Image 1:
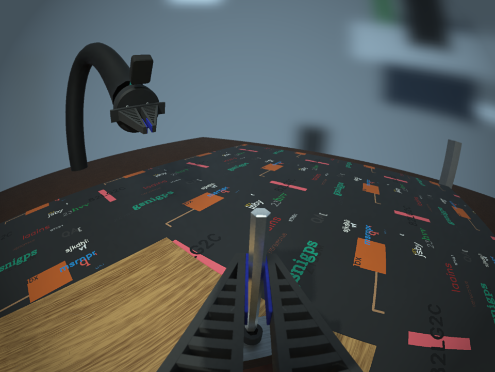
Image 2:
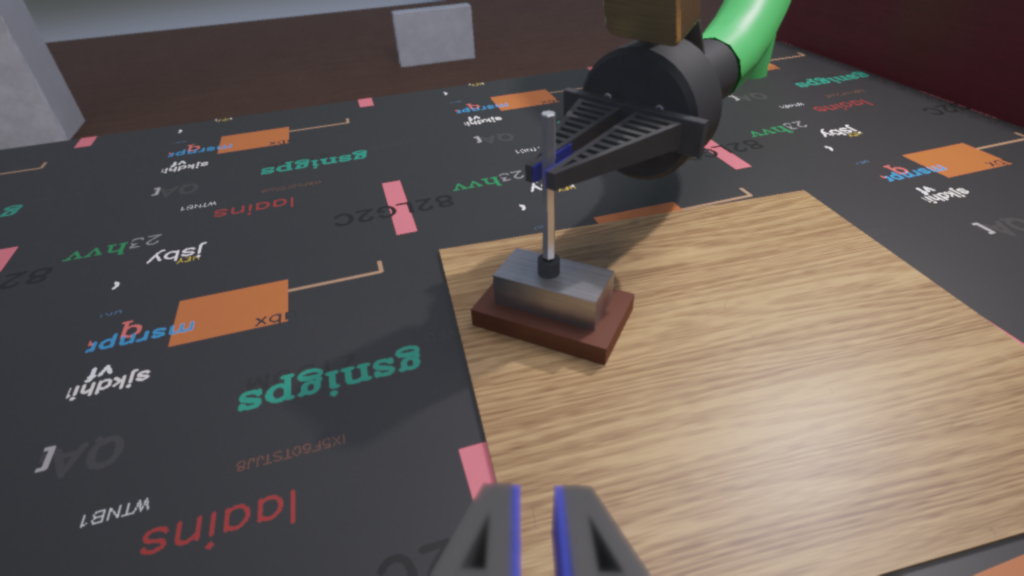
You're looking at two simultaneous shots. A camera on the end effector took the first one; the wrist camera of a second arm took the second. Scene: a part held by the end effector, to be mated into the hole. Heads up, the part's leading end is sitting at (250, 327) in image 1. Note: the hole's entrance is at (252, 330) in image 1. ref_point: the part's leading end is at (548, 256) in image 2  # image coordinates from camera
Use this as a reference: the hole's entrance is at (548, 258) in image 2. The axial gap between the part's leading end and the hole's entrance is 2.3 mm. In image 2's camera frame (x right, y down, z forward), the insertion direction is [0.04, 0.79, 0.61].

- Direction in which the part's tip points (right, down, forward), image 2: [0.04, 0.79, 0.61]

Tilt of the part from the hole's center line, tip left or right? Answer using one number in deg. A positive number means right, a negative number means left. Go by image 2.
0

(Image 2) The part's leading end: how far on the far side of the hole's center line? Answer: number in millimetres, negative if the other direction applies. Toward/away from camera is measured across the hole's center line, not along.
-2

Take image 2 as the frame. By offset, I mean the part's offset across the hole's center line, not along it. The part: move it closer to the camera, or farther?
Farther
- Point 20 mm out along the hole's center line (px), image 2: (548, 228)
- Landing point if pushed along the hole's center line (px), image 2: (548, 260)
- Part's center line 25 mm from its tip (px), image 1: (253, 305)
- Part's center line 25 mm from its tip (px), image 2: (548, 218)

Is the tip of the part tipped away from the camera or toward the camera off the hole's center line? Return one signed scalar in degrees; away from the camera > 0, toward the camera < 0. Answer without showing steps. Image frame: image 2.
0
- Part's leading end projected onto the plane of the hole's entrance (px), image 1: (250, 329)

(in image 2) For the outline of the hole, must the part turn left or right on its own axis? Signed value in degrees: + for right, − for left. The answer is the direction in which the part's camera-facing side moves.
+14
